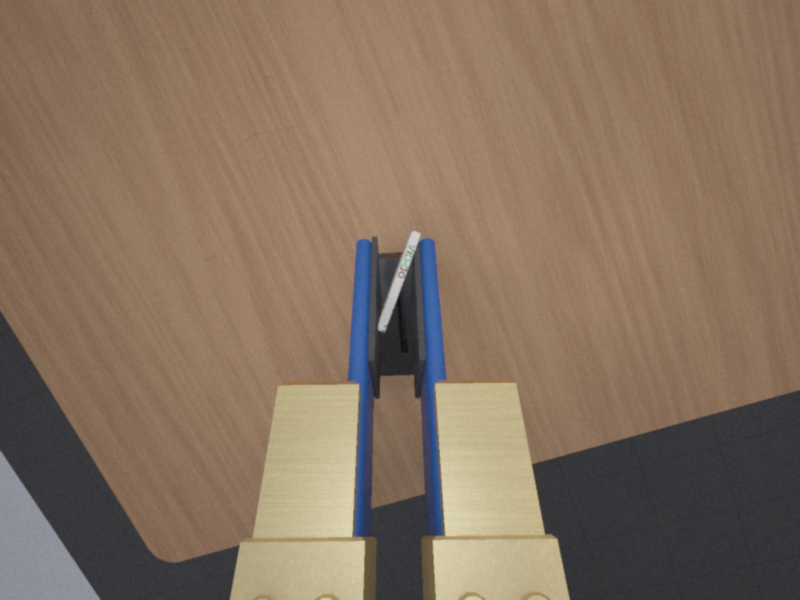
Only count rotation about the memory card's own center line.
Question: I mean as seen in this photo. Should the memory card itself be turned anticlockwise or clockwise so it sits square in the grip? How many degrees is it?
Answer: anticlockwise, 20.8°

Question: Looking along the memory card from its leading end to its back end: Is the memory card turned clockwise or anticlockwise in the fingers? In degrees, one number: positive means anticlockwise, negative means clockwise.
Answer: 20.8
